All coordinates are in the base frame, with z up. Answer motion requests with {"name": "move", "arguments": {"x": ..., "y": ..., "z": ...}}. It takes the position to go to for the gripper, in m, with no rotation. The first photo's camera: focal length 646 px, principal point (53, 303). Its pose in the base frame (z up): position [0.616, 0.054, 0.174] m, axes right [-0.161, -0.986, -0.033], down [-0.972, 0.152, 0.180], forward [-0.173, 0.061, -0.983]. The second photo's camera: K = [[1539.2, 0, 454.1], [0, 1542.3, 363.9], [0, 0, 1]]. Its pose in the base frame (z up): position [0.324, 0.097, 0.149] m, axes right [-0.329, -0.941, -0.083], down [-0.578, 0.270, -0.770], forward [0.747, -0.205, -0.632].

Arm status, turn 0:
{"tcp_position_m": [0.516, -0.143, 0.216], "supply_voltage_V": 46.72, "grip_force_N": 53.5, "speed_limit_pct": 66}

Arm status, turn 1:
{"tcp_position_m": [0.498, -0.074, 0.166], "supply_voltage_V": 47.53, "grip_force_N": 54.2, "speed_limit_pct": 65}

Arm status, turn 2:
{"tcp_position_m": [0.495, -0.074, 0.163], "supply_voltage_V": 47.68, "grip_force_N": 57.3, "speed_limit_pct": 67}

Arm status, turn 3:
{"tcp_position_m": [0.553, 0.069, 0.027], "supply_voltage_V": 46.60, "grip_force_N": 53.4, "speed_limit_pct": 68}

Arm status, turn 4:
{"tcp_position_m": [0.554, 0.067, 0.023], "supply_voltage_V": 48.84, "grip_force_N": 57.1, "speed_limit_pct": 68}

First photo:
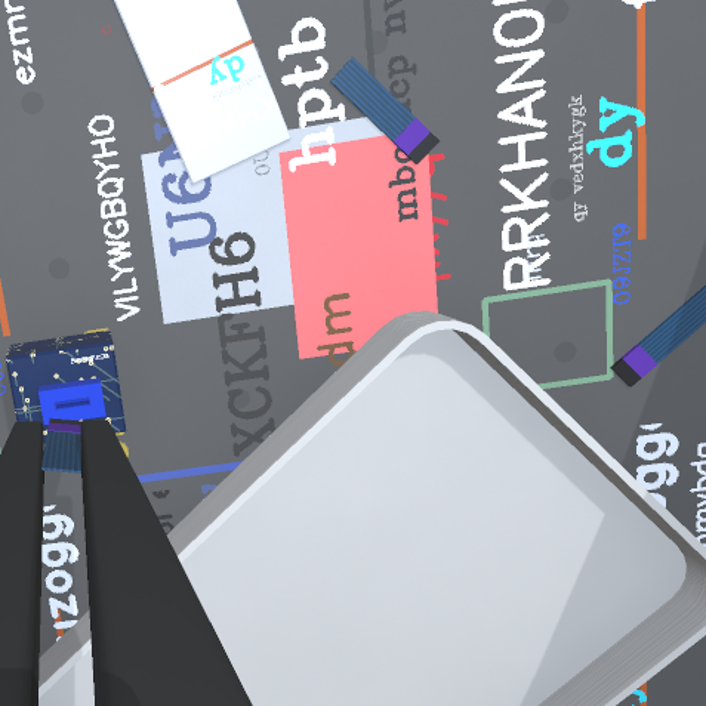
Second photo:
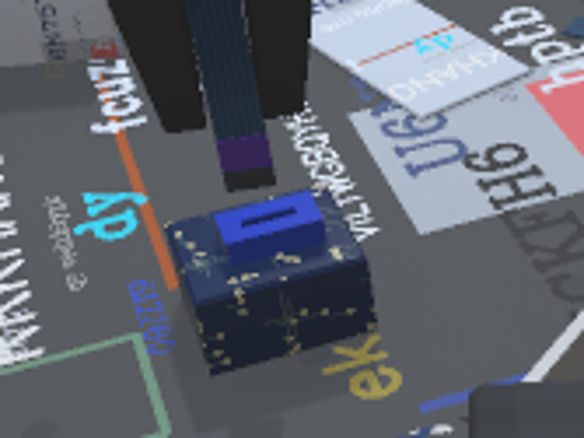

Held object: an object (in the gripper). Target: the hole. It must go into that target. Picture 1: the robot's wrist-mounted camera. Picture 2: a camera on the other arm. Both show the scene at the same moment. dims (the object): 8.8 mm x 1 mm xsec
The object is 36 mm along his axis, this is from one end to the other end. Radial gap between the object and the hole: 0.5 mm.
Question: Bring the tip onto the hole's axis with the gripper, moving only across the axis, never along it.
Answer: {"name": "move", "arguments": {"x": 0.556, "y": 0.065, "z": 0.023}}
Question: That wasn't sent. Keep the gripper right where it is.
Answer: {"name": "move", "arguments": {"x": 0.554, "y": 0.067, "z": 0.023}}
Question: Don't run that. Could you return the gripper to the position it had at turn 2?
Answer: {"name": "move", "arguments": {"x": 0.495, "y": -0.074, "z": 0.163}}
